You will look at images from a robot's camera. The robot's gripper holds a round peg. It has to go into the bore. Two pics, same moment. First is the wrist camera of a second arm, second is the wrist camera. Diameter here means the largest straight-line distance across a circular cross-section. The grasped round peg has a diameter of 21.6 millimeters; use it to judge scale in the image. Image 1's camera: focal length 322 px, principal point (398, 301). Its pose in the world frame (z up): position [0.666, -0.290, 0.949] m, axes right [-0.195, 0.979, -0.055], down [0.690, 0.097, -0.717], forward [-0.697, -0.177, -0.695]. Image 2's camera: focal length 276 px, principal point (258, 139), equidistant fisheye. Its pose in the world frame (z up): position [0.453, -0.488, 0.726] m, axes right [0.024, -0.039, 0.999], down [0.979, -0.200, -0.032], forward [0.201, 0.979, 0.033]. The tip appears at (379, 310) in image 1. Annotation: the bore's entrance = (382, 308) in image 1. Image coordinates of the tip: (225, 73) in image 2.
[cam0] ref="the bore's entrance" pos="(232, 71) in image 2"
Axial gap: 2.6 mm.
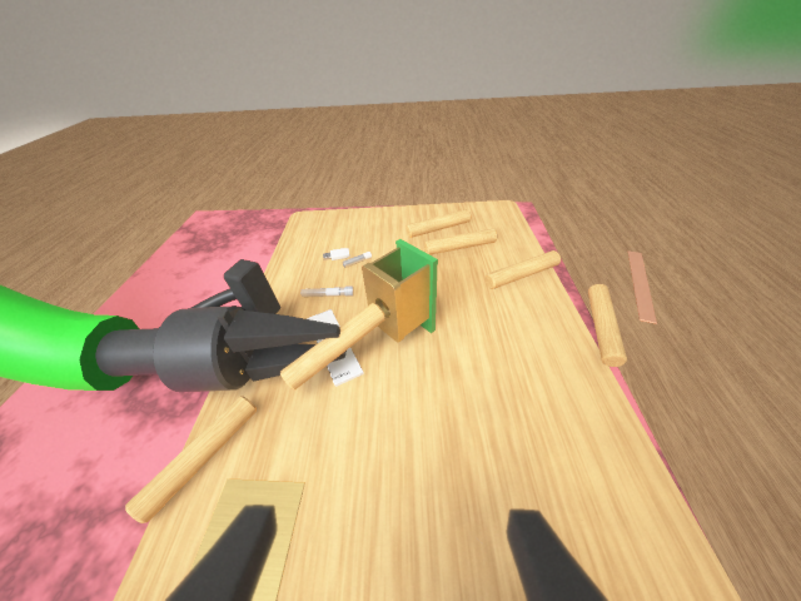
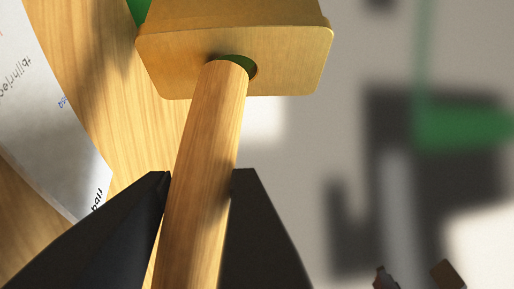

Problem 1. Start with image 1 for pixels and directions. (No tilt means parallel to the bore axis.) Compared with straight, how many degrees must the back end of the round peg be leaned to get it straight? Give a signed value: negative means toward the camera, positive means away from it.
-9°
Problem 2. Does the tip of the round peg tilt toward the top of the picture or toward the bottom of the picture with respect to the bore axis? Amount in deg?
up, 3°
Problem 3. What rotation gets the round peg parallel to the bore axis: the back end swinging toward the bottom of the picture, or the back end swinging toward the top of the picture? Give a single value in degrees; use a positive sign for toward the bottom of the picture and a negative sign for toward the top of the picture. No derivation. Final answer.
-3
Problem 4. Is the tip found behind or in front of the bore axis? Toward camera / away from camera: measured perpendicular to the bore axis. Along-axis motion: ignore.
behind
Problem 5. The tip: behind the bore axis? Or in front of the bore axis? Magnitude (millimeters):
behind, 4 mm
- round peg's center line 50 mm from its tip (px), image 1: (339, 341)
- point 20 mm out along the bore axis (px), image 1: (367, 318)
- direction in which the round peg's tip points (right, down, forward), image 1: [0.75, -0.58, 0.32]
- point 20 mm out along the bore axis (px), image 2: (232, 109)
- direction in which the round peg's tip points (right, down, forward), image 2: [0.11, -0.88, 0.46]
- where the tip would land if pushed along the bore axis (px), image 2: (225, 68)
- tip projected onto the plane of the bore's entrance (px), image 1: (381, 309)
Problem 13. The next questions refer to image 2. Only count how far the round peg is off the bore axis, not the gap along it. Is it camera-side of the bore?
Yes.
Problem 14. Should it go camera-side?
No.
